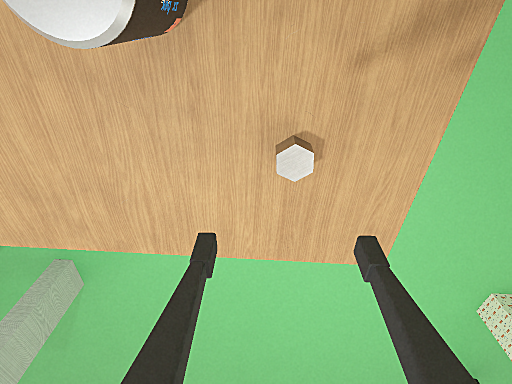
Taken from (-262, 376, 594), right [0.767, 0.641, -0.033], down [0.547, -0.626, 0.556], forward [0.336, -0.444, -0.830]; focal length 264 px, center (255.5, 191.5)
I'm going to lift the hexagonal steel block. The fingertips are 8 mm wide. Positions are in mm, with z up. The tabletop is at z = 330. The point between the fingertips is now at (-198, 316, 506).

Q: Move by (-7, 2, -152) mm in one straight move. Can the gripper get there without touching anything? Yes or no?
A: Yes
